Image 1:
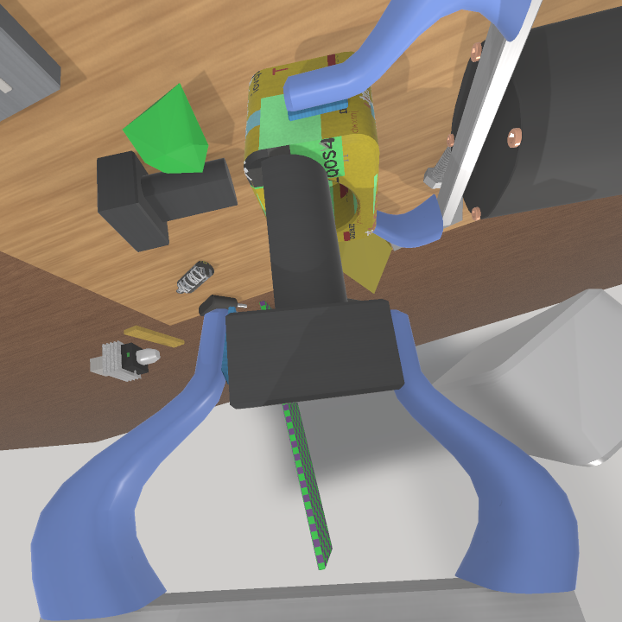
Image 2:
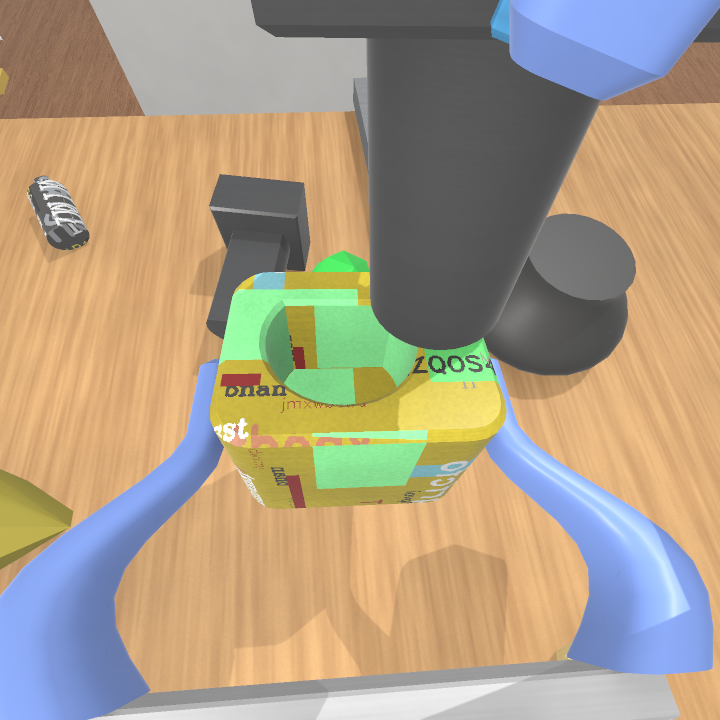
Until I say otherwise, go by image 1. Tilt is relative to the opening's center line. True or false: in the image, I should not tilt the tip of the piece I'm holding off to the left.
True
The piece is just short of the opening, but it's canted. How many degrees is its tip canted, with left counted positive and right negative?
+6°
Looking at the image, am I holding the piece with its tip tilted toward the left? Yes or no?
Yes
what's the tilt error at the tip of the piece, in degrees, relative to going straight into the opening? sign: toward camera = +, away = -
+5°
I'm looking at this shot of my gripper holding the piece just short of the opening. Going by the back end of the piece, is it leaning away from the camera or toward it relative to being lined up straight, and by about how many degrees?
Away from the camera, 5°
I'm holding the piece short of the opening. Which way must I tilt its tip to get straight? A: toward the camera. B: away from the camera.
B
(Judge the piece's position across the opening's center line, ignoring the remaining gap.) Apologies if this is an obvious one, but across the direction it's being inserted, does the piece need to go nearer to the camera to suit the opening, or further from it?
further
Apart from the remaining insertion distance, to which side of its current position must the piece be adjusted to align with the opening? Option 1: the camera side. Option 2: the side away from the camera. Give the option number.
2
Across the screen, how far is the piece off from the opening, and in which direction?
10.3 mm to the left
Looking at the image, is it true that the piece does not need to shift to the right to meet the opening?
No
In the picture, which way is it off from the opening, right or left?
left
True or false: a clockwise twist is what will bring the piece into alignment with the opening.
False
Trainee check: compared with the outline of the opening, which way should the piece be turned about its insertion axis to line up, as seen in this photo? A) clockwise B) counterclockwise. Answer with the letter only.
B
